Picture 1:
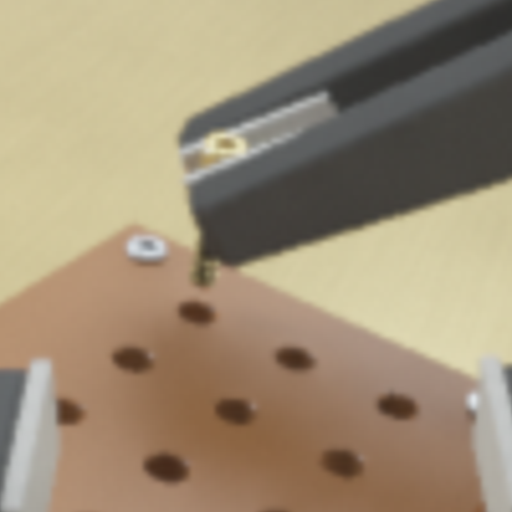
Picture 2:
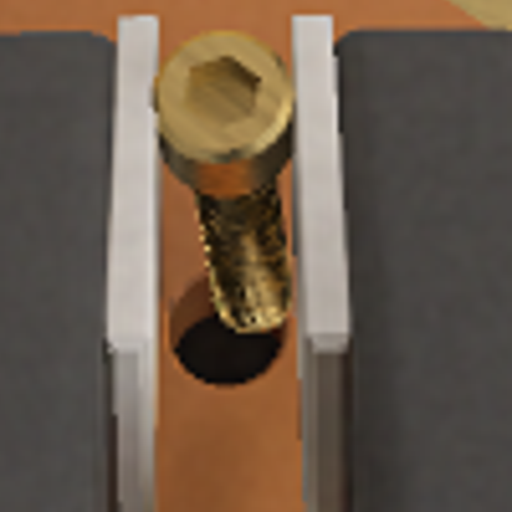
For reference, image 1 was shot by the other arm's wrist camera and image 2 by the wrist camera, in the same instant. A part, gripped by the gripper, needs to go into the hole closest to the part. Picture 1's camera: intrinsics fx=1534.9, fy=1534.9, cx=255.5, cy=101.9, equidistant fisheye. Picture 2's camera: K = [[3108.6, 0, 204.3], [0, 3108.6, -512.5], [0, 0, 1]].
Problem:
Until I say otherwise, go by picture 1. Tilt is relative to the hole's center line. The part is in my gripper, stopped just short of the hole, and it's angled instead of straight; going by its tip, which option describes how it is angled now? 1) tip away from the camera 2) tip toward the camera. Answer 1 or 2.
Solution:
1
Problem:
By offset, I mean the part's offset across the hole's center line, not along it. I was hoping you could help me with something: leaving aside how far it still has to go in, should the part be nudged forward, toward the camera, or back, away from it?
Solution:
forward
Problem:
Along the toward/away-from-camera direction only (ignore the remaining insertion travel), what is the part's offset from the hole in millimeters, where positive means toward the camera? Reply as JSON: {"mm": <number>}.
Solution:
{"mm": -1.1}
